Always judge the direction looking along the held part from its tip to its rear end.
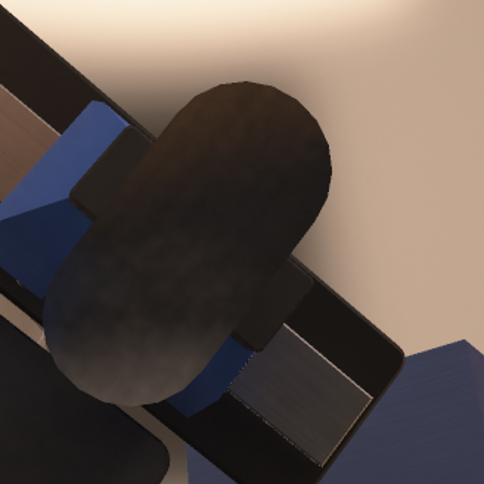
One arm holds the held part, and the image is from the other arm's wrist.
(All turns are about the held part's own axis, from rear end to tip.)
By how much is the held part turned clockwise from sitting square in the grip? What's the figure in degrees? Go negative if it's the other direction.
-3

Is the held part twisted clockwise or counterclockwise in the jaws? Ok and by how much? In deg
3 degrees counterclockwise

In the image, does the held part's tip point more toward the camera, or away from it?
toward
